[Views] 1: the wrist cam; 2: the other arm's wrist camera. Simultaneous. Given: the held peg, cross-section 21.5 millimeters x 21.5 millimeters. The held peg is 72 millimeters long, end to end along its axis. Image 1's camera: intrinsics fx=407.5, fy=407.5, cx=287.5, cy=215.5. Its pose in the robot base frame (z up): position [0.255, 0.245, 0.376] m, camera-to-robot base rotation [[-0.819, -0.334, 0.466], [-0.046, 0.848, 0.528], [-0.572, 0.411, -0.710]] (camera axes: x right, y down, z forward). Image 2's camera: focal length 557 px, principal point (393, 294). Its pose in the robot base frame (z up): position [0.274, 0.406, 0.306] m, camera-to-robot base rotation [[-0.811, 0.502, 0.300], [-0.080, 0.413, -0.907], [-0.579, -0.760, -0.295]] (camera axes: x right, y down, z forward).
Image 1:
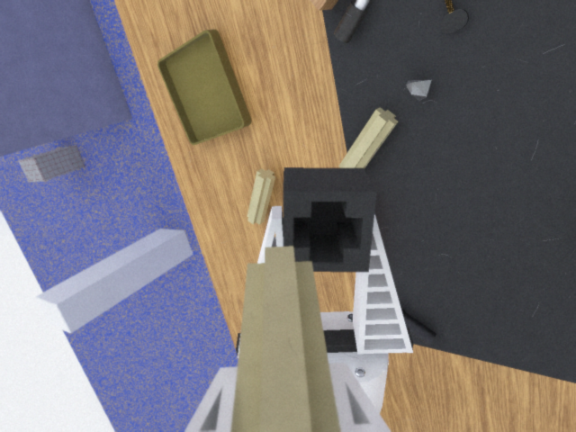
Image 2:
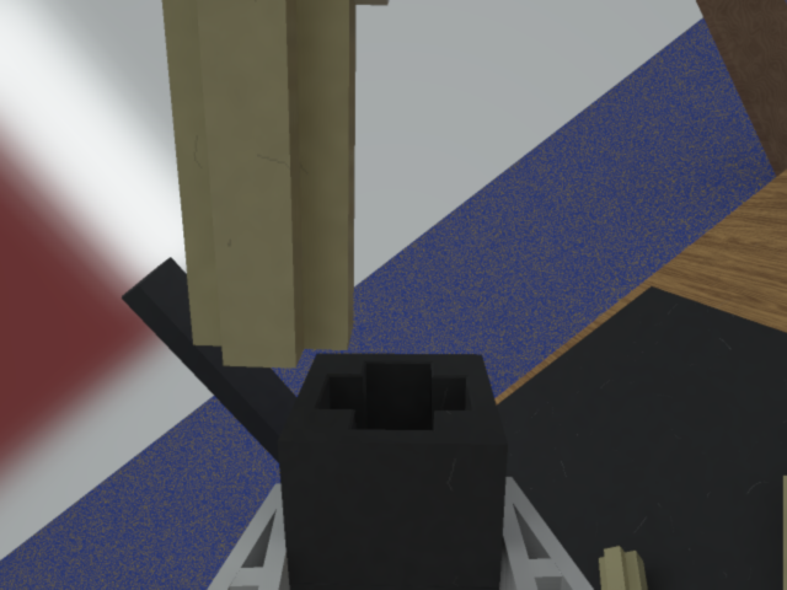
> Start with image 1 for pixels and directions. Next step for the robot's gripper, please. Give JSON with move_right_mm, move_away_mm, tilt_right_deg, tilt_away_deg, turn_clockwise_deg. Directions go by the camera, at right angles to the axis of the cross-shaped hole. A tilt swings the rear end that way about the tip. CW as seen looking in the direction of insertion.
{"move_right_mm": 17.6, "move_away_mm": -7.4, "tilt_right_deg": -2, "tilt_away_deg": -2, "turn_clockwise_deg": 1}
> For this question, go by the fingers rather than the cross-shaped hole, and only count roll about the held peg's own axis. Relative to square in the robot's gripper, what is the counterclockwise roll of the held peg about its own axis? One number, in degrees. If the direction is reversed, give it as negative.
0
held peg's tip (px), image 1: (279, 274)
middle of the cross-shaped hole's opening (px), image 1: (327, 233)
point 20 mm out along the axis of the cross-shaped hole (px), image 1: (333, 261)
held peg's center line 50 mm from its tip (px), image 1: (284, 397)
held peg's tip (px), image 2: (277, 334)
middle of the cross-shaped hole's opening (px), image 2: (395, 390)
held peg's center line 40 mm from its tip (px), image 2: (266, 37)
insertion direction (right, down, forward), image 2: [0.01, 0.96, 0.29]
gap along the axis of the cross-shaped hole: 1.33 cm
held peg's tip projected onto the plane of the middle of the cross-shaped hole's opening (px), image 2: (283, 415)
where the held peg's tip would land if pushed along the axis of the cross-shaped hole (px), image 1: (280, 254)
